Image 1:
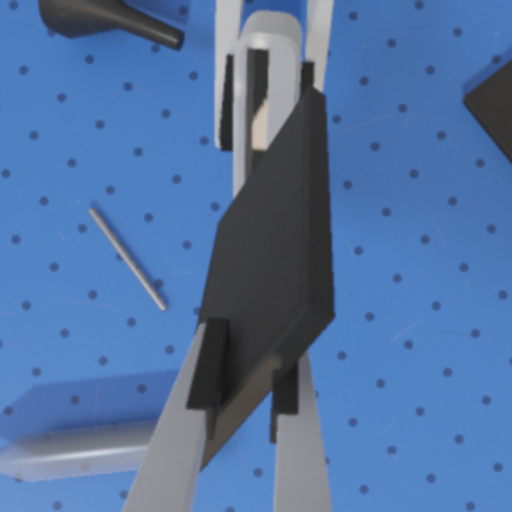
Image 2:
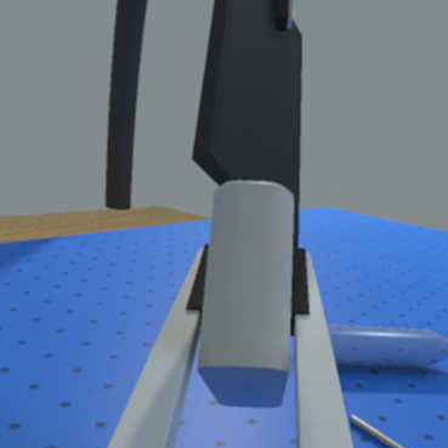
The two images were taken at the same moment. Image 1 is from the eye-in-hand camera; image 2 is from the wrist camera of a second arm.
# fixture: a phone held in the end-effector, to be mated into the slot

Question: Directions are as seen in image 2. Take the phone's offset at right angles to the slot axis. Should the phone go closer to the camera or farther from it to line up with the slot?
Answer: Closer
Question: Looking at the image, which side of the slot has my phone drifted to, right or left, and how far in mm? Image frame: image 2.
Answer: Left, 6 mm
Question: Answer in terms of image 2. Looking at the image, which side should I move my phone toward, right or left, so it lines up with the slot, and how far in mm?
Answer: Right, 6 mm
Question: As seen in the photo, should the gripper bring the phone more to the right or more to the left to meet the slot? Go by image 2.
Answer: It should bring it more to the right.
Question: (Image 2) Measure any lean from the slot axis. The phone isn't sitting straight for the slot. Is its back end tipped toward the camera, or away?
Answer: Away
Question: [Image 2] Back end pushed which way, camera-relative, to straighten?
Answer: Toward the camera.
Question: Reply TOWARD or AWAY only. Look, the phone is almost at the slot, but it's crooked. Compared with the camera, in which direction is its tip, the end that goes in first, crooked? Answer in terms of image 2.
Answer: TOWARD
